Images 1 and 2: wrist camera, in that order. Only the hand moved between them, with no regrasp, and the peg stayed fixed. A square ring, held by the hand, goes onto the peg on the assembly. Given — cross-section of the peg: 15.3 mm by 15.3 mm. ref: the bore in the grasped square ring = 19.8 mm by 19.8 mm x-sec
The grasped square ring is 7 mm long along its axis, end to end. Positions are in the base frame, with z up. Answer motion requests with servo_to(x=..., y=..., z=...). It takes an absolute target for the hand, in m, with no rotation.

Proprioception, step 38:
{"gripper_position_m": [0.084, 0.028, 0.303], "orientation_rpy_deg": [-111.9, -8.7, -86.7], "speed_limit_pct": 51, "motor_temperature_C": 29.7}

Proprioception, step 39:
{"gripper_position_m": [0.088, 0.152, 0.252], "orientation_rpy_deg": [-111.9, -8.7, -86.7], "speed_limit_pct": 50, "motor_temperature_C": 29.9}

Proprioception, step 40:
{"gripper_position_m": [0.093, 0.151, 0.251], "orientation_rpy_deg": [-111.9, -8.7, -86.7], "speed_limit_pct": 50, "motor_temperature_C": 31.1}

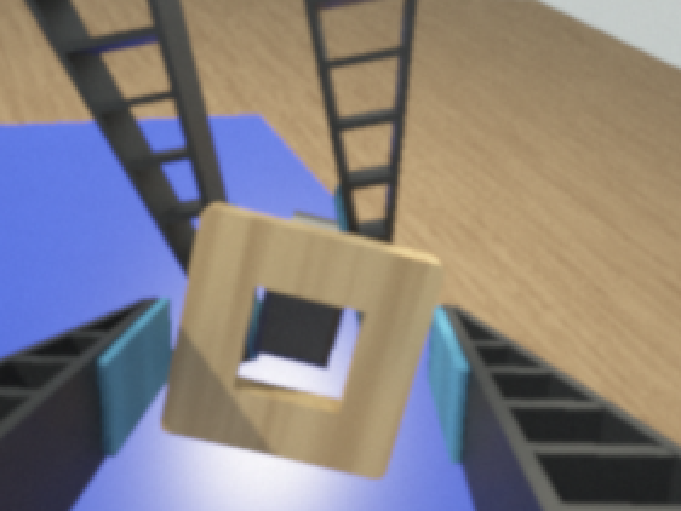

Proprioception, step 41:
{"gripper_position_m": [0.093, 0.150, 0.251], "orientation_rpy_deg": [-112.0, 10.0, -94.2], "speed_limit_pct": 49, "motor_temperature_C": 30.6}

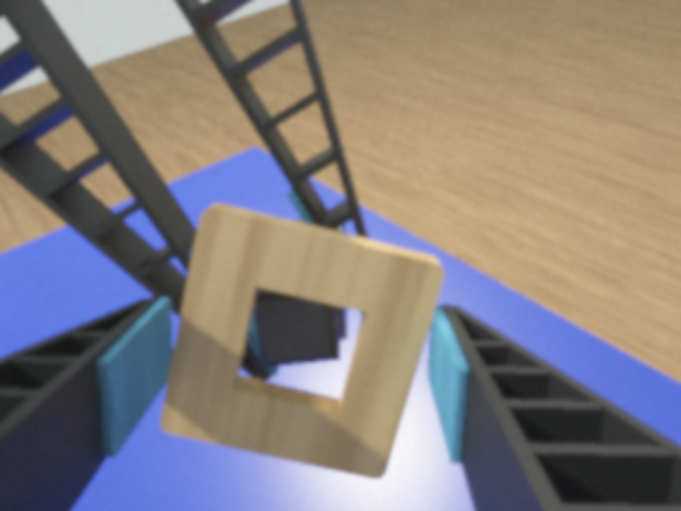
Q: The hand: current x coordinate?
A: 0.093 m
